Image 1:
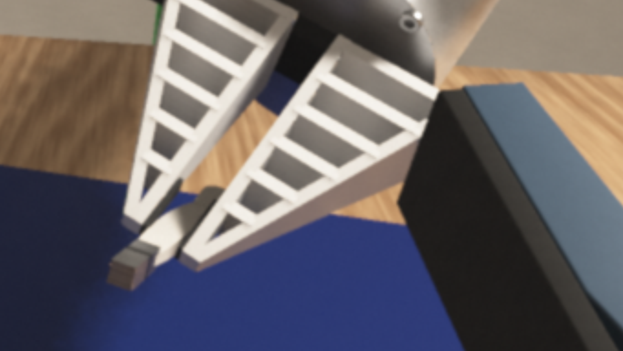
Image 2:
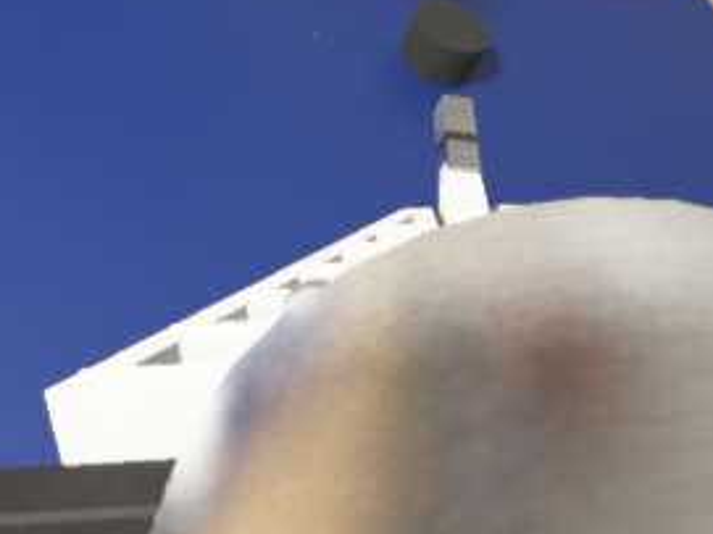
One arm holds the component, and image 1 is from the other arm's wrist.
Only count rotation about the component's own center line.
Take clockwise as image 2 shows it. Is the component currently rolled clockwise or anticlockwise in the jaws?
clockwise
